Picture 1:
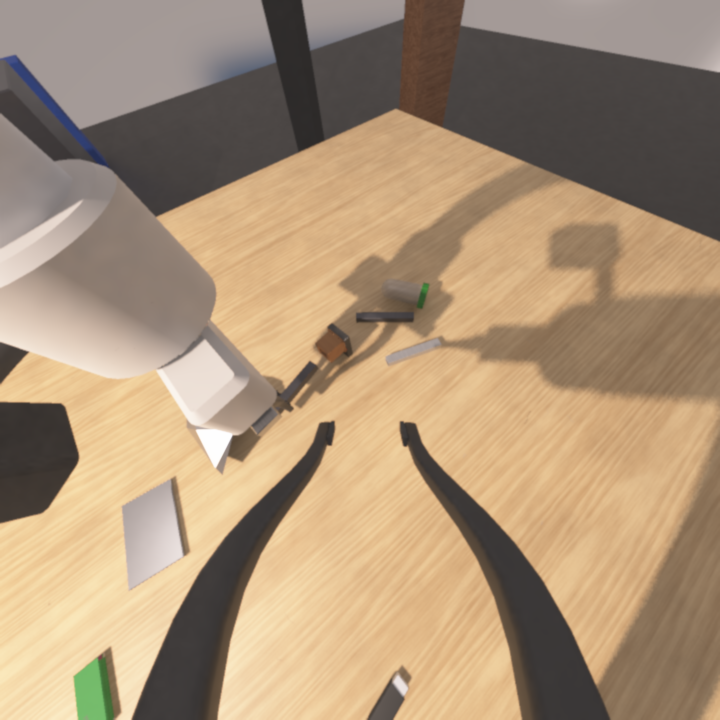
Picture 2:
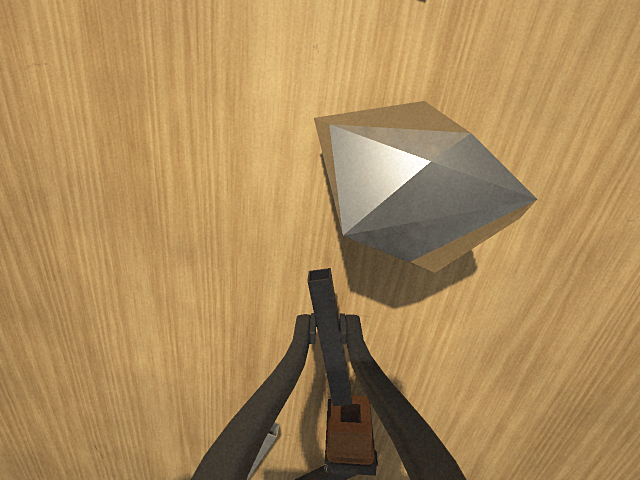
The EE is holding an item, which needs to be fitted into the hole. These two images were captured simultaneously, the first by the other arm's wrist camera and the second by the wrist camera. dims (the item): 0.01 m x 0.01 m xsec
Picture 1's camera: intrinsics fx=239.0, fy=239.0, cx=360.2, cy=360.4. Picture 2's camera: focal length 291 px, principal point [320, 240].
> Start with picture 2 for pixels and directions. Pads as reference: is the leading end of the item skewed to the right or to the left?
Right
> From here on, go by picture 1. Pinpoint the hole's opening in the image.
[323, 353]
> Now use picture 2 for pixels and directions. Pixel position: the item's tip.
[342, 396]
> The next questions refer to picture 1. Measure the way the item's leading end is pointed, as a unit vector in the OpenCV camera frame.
[0.57, -0.75, 0.33]
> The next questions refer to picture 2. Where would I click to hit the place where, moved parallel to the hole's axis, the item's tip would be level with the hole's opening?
[341, 418]
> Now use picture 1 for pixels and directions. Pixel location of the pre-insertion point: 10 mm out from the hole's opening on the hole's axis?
[316, 359]
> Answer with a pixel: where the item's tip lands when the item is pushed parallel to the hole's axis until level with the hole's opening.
[325, 354]
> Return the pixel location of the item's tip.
[314, 364]
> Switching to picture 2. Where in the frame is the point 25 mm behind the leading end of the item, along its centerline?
[335, 360]
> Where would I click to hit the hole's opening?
[350, 412]
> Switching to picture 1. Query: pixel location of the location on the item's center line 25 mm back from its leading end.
[299, 382]
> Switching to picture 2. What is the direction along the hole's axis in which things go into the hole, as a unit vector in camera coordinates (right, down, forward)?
[0.01, 0.92, 0.38]
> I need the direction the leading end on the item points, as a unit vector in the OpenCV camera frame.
[0.16, 0.92, 0.37]
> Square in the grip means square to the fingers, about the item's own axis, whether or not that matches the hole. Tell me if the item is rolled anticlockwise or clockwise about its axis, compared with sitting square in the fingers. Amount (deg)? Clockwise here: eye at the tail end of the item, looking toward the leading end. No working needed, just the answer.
0°
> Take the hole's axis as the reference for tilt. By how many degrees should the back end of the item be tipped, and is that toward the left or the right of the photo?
8°, toward the right.
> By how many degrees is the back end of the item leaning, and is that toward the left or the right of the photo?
8°, toward the left.
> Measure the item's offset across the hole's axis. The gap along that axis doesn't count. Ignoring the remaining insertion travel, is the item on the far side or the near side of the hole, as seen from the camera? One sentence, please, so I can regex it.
It is on the near side.
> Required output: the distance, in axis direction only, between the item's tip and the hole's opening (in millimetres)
16.7
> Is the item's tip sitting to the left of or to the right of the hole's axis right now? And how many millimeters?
4.8 mm left
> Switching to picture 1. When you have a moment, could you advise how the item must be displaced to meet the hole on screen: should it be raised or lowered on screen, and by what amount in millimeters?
Raised, 2.6 mm
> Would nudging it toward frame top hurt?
No
